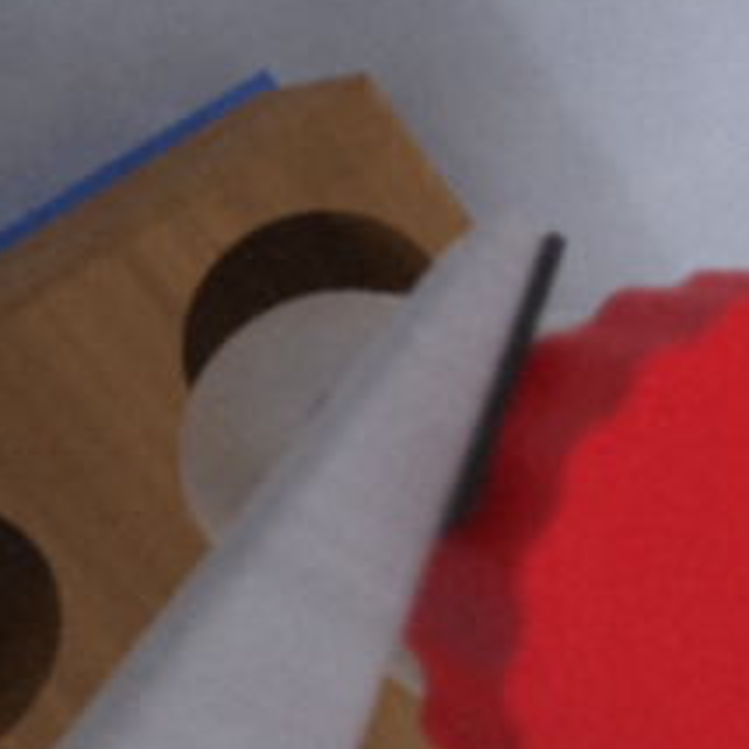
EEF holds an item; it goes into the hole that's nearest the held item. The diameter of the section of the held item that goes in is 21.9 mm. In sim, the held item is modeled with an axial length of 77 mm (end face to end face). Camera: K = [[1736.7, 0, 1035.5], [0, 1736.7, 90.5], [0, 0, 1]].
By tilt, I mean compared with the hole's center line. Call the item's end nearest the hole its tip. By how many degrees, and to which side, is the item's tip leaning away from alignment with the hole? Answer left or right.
3 degrees, left
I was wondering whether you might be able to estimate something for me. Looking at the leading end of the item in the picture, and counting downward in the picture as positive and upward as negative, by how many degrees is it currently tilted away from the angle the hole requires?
+2°
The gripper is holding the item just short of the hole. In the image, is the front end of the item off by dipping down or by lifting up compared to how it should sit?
down
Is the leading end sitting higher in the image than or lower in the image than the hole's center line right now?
Lower
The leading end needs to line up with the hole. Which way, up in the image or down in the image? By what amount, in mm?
Up, 5.1 mm
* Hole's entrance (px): (323, 338)
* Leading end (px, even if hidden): (335, 436)
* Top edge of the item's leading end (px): (336, 305)
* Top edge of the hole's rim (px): (325, 209)
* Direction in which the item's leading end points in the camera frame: [-0.59, 0.07, 0.81]
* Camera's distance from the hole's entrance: 16.7 cm
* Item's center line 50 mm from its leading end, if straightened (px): (539, 567)
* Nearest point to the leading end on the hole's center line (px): (388, 366)
